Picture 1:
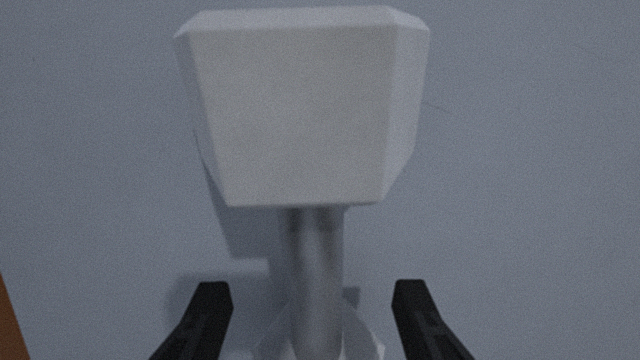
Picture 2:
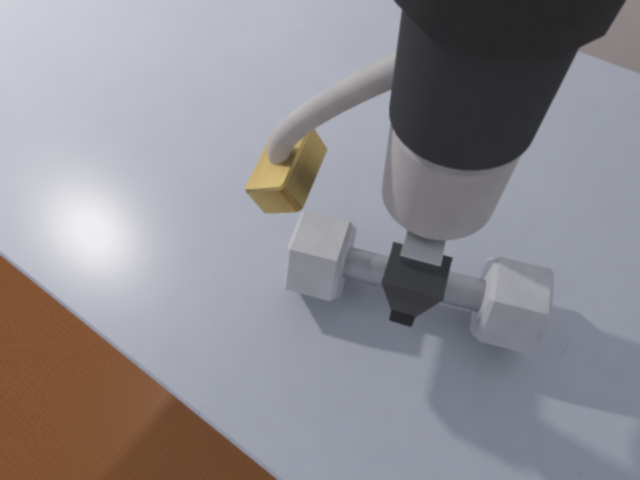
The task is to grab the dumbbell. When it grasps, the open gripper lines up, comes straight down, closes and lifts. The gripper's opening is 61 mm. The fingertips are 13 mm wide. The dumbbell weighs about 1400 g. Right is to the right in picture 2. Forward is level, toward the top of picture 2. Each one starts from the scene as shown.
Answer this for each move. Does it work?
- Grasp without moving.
No.
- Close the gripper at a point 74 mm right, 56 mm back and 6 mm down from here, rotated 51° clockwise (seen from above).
No.
